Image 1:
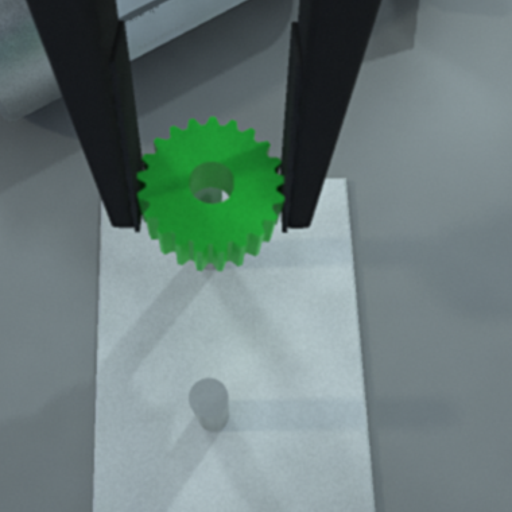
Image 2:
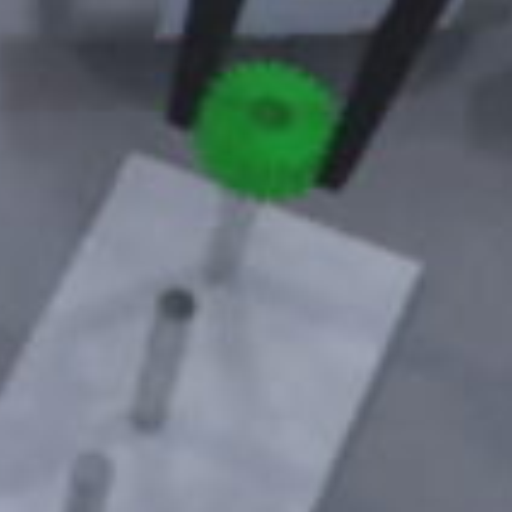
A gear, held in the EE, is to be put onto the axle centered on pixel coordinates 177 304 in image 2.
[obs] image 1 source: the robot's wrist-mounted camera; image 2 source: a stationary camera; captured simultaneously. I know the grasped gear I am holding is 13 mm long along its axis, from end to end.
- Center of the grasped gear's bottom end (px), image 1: (210, 206)
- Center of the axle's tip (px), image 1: (208, 397)
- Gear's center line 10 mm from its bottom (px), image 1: (211, 188)
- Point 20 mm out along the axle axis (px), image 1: (205, 385)
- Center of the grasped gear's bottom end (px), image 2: (258, 149)
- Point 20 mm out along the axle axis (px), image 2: (191, 250)
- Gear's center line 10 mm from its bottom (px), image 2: (267, 122)
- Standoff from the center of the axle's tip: 9.4 mm
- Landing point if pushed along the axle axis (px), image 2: (250, 175)
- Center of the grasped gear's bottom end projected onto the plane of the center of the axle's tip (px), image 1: (212, 222)
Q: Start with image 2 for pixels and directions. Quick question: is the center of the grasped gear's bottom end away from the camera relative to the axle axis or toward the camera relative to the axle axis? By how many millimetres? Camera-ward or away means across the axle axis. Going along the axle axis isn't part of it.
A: 42.1 mm away
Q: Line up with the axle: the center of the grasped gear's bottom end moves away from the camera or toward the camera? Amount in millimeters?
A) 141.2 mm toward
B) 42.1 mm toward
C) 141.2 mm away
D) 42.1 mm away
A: B
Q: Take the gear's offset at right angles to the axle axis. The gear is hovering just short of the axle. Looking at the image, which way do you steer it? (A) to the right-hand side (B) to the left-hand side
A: B
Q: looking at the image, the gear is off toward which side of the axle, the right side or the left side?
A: the right side
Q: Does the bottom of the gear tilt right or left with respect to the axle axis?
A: Left
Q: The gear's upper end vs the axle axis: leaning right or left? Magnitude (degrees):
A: 2° right
